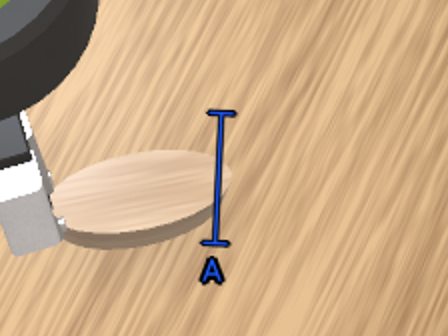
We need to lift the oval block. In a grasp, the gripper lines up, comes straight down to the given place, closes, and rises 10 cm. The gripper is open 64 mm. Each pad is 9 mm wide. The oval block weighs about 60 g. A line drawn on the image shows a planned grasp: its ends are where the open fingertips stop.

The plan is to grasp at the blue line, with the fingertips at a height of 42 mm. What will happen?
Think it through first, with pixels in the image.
Open fingertips: (215, 243) and (221, 113)
Way in: clear.
Between the pads: nothing. They close 5 mm short of it.
Answer: The fingers miss it, and close on air.
